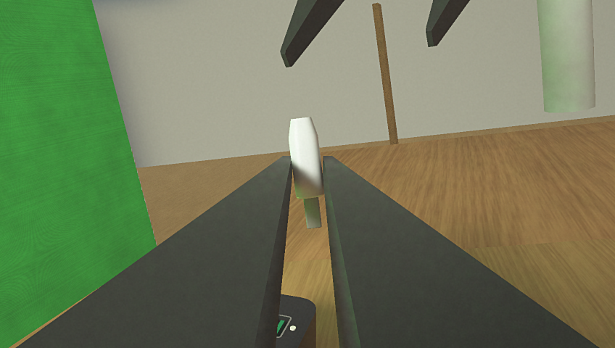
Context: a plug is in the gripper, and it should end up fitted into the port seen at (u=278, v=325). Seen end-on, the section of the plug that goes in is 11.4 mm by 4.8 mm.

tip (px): [314, 224]
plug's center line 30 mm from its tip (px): [303, 134]
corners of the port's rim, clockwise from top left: [277, 315], [290, 317], [279, 337], [264, 334]
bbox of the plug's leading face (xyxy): [307, 219, 322, 229]
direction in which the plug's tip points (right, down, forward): [0.12, 0.98, 0.12]
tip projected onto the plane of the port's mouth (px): [313, 319]
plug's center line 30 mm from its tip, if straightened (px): [314, 135]
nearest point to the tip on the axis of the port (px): [276, 228]
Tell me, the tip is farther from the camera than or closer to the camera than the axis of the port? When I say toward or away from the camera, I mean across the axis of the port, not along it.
farther
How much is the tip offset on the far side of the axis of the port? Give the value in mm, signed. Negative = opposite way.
+3.2
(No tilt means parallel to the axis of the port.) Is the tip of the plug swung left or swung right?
It's swung right.
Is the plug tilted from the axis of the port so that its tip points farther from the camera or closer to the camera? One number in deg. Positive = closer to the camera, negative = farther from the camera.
+8.9
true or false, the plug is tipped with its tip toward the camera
true
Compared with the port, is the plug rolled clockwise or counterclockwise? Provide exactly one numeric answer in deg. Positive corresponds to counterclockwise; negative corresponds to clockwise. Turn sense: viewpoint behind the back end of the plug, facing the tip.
+17.0
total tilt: 11.2 degrees
